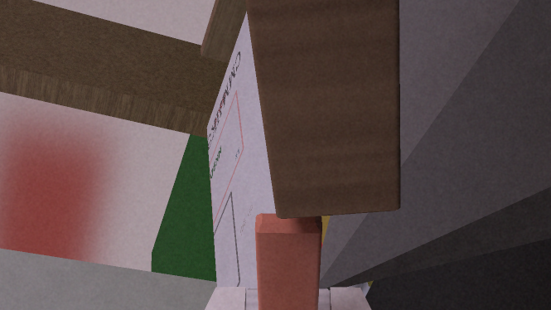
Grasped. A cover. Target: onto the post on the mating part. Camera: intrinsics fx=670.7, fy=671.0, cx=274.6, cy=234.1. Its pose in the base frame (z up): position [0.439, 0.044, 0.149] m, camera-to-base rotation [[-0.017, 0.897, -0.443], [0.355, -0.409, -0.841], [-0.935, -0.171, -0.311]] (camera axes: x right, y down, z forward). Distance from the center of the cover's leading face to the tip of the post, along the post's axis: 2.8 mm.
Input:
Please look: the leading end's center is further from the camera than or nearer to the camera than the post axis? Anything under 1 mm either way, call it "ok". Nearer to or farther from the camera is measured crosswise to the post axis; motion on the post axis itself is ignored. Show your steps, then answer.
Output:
Leading end at (336, 193), post at (288, 218)
Gap along the axis ≈ 2.8 mm
Pushed straight on, it lands at (335, 216)
Its miss has a component of 3.6 px further from the camera
Scale that way ≈ 7.21 px/mm
Offset = 3.6 / 7.21 = 0.5 mm
Answer: ok
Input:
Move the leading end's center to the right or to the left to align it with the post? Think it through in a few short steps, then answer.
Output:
Leading end at (336, 193), post at (288, 218)
Gap along the axis ≈ 2.8 mm
Pushed straight on, it lands at (335, 216)
Its miss has a component of 46.5 px to the right
Scale that way ≈ 10.71 px/mm
Offset = 46.5 / 10.71 = 4.3 mm
Answer: Left
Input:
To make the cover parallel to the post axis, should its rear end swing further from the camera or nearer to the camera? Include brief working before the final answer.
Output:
Leading end at (336, 193)
10 mm back along its center line: (329, 92)
If it were straight, that would be at (343, 98)
The difference has a component of 7.1 px further from the camera
At about 6.69 px/mm, that's 7.1 / 6.69 = 1.1 mm
Its rear end leans asin(1.1 / 10) = 6° that way, so its leading end points nearer to the camera
Answer: Nearer
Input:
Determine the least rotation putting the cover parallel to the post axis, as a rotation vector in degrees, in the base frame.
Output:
[-6, 0, -7]
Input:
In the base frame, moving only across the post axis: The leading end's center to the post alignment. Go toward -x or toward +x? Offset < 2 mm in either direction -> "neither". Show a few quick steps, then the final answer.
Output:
Move to the right ≈ -4.3 mm, along [0.04, 0.38, -0.92]
Move further from the camera ≈ -0.5 mm, along [-0.94, -0.30, -0.17]
x: -4.3 × 0.04 + -0.5 × -0.94 = 0.3 mm
Answer: neither
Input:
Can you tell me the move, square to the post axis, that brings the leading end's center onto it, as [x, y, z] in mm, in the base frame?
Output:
[0.3, -1.5, 4.1]
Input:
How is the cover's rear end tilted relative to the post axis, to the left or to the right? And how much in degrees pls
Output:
7° left
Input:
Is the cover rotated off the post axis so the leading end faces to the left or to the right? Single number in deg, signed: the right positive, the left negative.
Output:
7
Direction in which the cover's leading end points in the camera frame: [0.12, 0.79, 0.60]
